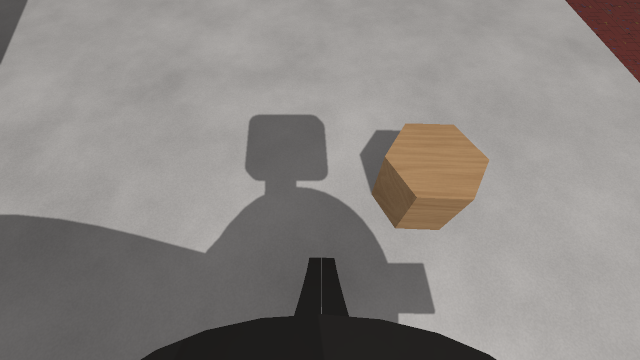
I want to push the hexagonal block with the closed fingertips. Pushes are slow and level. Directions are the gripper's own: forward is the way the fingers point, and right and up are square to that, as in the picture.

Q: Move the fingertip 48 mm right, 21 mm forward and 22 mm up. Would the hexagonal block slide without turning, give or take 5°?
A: No

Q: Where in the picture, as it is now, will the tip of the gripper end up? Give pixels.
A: (430, 195)

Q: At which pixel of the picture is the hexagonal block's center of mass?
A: (422, 179)
